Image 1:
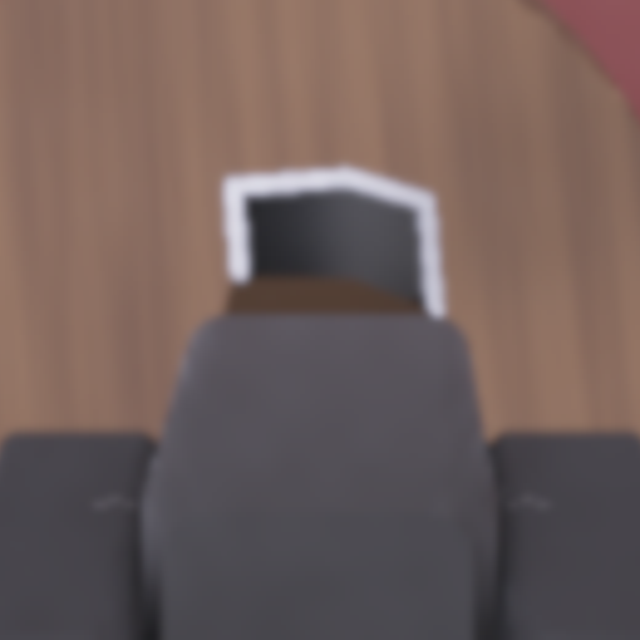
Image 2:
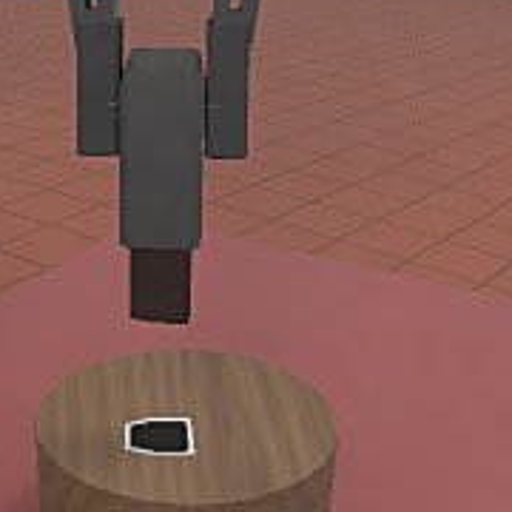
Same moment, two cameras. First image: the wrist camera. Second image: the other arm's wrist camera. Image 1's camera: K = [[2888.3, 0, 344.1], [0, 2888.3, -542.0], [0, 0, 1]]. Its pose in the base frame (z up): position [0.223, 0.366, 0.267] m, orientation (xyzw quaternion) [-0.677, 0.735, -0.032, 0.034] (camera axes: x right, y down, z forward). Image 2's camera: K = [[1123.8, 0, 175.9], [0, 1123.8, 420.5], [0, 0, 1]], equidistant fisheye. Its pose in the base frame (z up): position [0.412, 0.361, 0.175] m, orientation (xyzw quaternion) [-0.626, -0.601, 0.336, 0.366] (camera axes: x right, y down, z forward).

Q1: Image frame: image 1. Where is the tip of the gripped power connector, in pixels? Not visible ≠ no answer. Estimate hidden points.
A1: [331, 383]
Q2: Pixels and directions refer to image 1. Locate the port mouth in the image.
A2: [336, 279]
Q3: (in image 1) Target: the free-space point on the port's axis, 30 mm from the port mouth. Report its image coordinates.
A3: [331, 362]
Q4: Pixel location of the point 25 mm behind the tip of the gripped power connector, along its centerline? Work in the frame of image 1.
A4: [327, 476]
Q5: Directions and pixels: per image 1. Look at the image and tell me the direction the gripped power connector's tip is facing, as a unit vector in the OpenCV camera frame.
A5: [0.01, 0.10, 1.00]
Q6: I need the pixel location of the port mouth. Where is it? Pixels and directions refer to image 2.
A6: [158, 436]
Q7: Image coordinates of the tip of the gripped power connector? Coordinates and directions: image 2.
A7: [160, 310]
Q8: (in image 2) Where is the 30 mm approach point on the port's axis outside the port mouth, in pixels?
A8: [160, 323]
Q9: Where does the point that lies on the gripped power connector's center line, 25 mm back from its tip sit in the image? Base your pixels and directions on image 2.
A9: [161, 207]
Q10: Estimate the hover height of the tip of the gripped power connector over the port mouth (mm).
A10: 32.9
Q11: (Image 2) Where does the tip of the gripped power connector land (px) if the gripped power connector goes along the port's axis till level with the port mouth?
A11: [158, 434]
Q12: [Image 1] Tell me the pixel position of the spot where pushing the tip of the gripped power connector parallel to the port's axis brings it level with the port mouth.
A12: [336, 288]
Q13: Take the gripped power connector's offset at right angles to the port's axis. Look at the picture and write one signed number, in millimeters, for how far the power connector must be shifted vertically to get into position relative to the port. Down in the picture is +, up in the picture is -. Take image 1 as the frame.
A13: -0.7 mm
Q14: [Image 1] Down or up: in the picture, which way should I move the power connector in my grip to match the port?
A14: up
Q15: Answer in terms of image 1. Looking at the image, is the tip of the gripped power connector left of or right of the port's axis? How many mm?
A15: 0.0 mm
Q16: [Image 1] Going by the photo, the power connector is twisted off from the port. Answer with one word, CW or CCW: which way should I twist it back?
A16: CCW
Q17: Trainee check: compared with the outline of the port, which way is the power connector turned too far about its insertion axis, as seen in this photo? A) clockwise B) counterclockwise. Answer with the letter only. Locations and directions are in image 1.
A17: A
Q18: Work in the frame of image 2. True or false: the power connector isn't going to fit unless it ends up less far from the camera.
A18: True
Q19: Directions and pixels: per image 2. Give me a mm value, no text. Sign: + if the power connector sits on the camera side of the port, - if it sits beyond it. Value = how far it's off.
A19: -0.7
